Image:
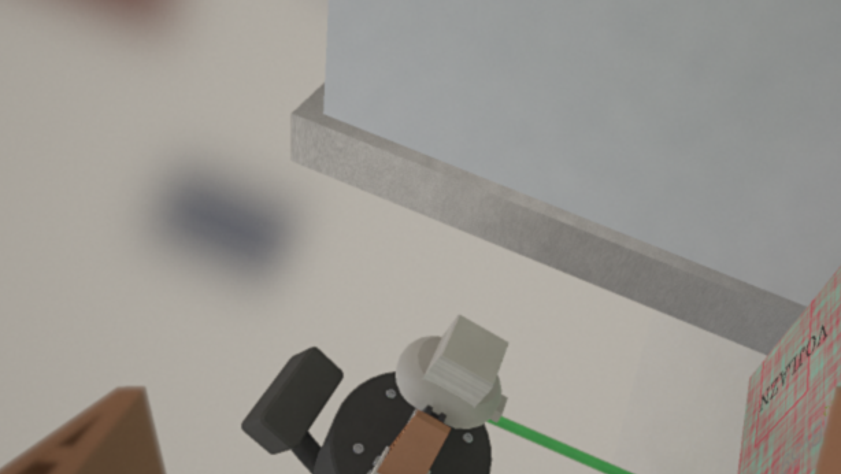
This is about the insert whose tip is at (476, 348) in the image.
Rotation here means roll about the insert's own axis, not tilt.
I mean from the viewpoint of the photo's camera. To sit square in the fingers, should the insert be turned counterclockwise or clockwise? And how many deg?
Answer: clockwise, 4°
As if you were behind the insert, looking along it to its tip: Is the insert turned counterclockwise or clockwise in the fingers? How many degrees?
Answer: clockwise, 4°
